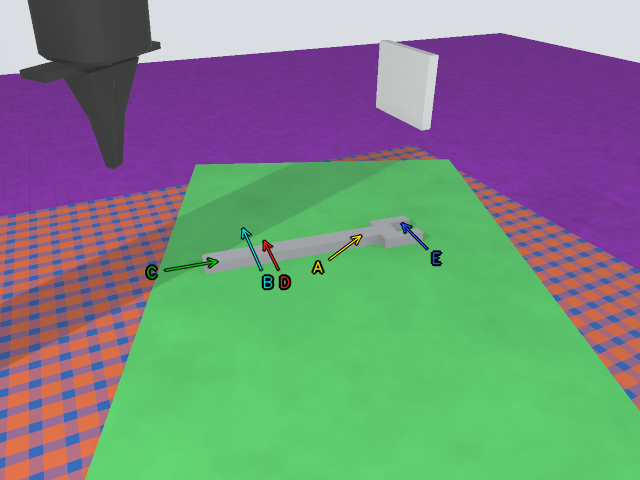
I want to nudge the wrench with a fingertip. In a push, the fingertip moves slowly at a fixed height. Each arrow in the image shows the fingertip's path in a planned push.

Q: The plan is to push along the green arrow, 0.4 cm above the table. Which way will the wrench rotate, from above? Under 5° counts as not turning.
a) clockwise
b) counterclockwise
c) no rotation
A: c
